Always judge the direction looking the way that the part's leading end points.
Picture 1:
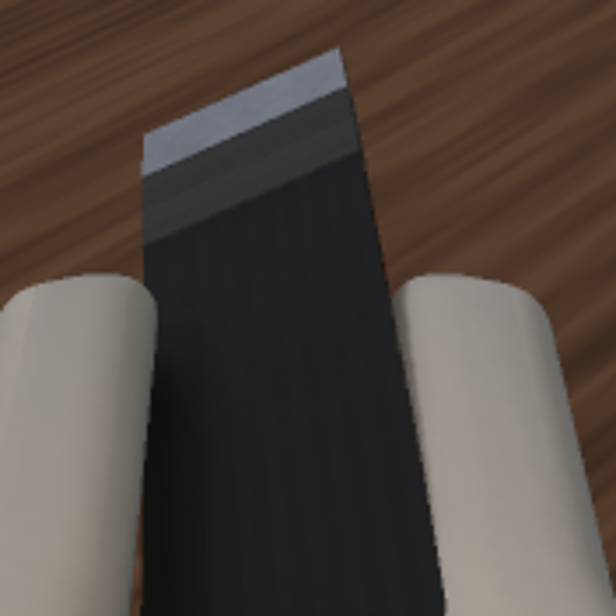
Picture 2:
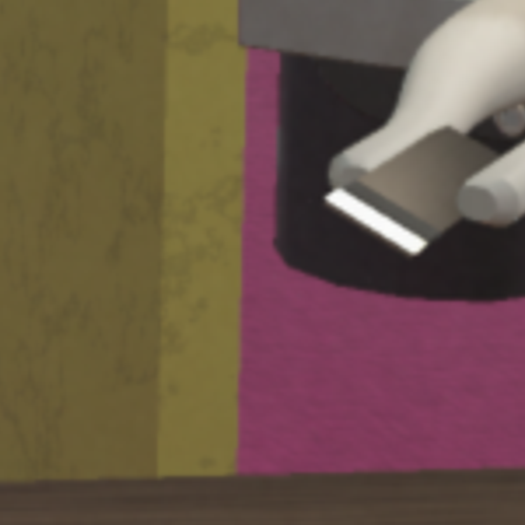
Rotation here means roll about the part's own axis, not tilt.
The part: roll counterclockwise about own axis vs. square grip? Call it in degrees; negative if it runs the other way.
25

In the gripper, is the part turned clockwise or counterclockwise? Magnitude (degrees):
25° counterclockwise

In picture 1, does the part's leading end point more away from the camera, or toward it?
away

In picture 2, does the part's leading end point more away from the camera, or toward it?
toward
